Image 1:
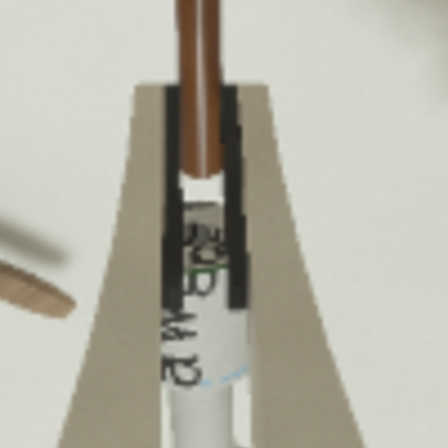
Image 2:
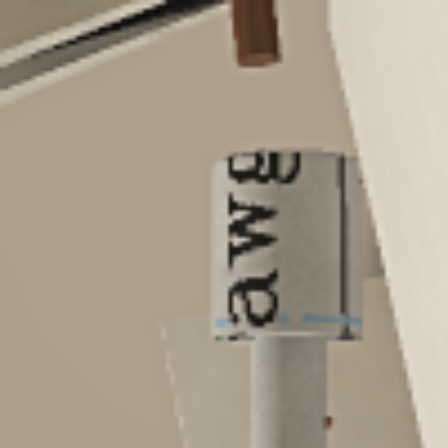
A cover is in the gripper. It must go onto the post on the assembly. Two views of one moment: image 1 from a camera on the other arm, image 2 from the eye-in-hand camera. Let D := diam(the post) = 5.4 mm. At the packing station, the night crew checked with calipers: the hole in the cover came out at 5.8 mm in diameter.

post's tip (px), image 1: (201, 166)
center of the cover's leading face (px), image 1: (190, 234)
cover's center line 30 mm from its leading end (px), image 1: (200, 401)
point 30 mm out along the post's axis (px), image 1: (204, 336)
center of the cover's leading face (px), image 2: (286, 164)
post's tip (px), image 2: (258, 61)
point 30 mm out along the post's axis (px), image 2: (286, 312)
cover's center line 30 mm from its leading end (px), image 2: (289, 421)
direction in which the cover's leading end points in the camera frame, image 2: [-0.01, -0.98, 0.19]
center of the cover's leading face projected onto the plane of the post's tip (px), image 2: (274, 62)
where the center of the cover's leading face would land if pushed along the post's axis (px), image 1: (188, 158)

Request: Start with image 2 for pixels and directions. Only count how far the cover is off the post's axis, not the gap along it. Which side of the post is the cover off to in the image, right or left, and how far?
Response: Right, 2 mm

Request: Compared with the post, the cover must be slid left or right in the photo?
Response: Left

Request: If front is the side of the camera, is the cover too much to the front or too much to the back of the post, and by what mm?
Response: Too much to the back, 1 mm.

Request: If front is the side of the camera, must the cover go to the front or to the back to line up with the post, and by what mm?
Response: To the front, 1 mm.

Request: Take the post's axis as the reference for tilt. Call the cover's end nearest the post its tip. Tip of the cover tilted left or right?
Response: Right

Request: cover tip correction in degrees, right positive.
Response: -6
